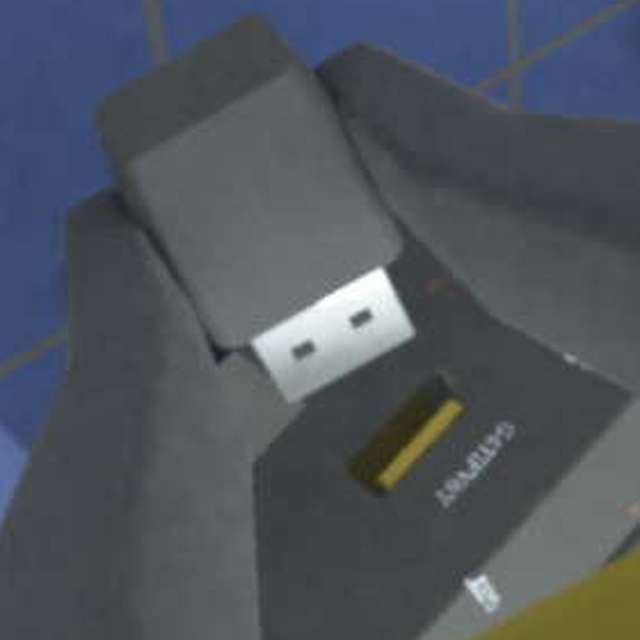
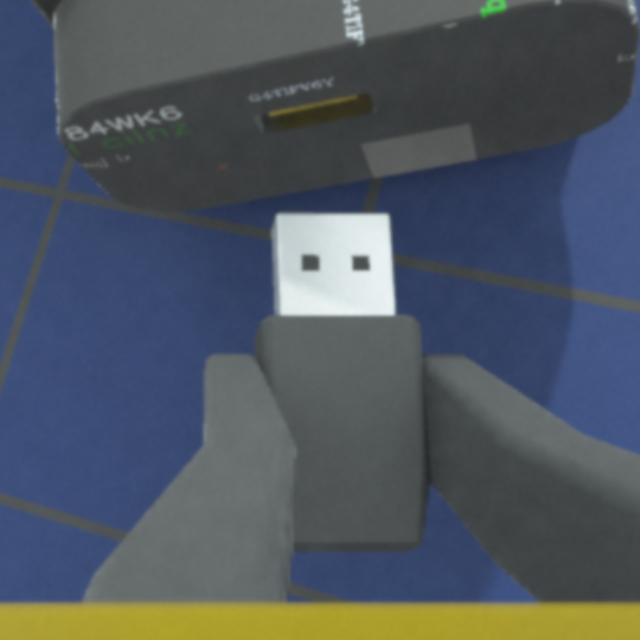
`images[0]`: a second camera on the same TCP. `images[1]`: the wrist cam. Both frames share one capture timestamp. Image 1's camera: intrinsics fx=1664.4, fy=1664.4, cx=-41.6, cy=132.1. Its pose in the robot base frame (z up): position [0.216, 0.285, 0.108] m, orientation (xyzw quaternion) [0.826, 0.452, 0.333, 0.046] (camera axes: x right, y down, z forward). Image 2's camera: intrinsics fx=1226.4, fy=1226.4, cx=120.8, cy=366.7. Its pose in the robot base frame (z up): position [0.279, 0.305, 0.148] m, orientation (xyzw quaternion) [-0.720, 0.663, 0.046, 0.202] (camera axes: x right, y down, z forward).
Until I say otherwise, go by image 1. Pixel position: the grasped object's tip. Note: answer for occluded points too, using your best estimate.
x=341, y=351
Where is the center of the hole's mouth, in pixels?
x=409, y=433
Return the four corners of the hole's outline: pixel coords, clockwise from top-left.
x=436, y=367, x=479, y=395, x=382, y=501, x=341, y=470
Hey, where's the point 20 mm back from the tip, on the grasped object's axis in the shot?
x=262, y=212
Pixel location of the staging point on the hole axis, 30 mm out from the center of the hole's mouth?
x=278, y=241
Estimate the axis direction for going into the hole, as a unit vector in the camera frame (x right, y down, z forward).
[0.50, 0.60, 0.62]
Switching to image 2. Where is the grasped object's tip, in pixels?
x=329, y=220
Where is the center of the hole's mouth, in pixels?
x=314, y=114
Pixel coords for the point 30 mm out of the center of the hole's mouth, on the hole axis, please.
x=342, y=381
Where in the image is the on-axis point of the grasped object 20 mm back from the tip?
x=338, y=400
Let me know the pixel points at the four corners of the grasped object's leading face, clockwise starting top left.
x=276, y=212, x=389, y=212, x=380, y=229, x=271, y=228
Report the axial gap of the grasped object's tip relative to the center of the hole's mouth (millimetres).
11
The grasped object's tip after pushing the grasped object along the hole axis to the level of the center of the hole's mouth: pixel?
x=319, y=124
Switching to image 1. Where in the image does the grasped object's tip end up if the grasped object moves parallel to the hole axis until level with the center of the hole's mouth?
x=388, y=418
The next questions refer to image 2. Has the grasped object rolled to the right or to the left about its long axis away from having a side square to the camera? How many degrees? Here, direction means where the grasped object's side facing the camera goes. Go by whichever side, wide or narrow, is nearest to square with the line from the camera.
11° right
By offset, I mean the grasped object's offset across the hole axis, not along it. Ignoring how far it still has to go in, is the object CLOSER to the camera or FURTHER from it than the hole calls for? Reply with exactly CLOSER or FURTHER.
FURTHER
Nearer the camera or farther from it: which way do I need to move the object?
Nearer the camera.
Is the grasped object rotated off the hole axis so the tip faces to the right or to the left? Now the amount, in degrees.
3° right
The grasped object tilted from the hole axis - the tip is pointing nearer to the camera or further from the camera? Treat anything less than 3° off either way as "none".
none
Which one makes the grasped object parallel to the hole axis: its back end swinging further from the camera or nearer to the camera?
Further
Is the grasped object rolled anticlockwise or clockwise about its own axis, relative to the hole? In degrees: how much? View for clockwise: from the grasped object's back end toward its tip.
20° clockwise
